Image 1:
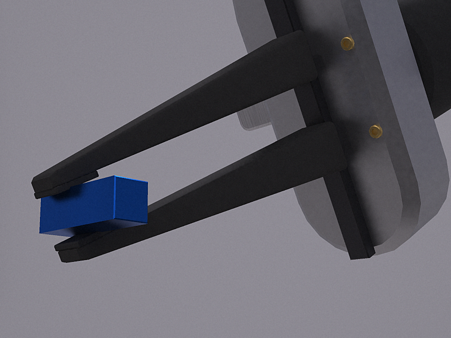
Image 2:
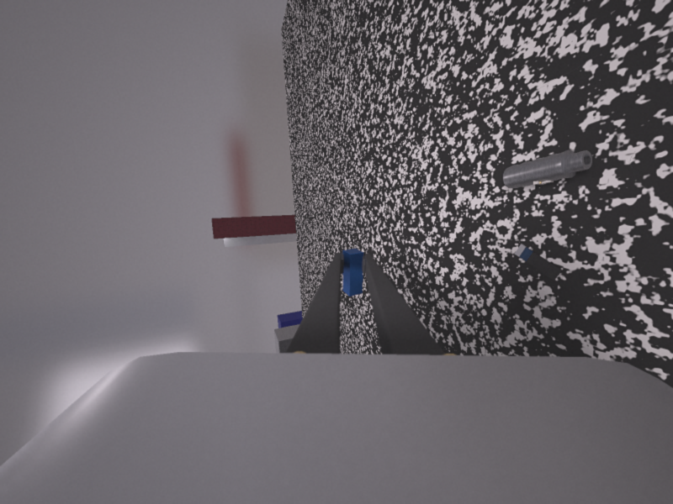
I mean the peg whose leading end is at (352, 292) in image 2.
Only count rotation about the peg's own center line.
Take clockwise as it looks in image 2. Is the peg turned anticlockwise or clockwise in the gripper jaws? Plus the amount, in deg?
27° anticlockwise

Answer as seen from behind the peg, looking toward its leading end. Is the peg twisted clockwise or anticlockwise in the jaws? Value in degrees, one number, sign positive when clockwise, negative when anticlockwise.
-27

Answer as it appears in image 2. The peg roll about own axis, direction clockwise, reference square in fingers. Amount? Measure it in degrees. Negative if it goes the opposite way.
-27

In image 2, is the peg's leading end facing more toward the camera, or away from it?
away

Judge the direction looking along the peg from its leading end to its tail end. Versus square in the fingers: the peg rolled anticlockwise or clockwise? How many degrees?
27° clockwise
